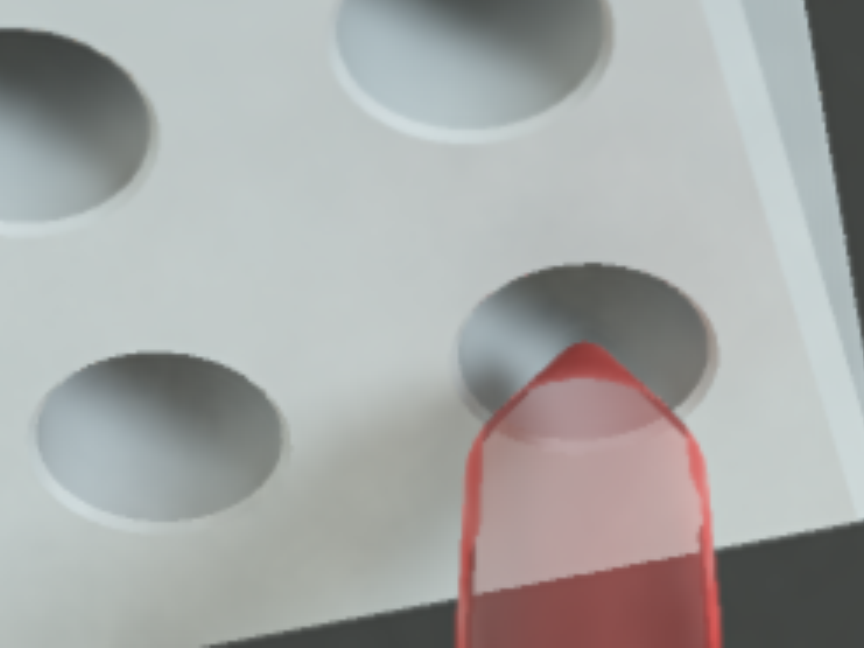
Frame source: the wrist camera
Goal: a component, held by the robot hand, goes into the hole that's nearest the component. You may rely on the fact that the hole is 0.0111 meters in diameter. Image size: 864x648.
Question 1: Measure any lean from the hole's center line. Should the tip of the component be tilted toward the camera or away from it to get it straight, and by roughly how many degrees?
Toward the camera, 16.4°
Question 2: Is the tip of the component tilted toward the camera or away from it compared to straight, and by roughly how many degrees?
Away from the camera, 16.4°
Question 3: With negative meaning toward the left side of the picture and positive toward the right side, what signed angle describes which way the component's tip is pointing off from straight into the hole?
+2.1°
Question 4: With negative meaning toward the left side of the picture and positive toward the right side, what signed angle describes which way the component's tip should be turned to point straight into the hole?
-2.1°
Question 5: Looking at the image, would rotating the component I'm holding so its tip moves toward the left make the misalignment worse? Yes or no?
No
